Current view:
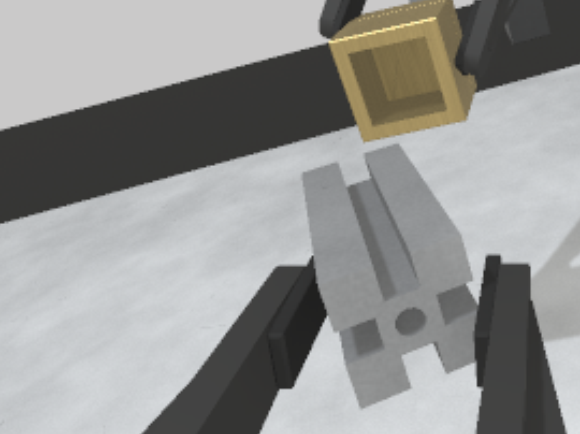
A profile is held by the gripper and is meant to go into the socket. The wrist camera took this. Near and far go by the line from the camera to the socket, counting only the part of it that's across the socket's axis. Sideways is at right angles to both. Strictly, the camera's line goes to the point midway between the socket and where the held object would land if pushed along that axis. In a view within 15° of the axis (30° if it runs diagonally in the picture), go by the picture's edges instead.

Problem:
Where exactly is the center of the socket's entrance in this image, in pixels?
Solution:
(398, 82)

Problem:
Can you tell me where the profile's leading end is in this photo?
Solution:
(364, 201)

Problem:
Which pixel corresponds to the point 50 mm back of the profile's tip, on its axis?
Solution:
(405, 308)

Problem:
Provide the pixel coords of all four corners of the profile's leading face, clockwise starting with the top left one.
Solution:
(301, 173), (398, 142), (422, 228), (330, 260)

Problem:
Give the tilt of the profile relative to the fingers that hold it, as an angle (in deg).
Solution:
22.7 degrees

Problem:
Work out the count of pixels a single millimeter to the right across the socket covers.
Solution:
3.8

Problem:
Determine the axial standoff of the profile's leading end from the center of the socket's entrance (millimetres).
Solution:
48.4 mm

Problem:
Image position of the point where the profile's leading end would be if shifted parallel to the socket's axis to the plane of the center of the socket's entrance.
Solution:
(407, 116)

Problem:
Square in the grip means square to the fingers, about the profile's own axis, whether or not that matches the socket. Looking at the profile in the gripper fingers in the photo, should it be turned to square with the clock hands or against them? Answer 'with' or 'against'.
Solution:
with

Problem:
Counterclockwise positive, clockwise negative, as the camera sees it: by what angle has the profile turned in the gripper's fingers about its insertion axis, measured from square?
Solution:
12.1°

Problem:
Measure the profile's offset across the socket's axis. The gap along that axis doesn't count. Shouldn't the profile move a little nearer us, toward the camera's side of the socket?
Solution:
Yes

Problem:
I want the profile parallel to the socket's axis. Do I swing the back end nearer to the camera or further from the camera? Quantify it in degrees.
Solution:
Further, 18.5 degrees

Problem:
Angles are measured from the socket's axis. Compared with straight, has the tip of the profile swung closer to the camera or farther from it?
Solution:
farther

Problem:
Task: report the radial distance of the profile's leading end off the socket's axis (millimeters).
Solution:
9.9 mm
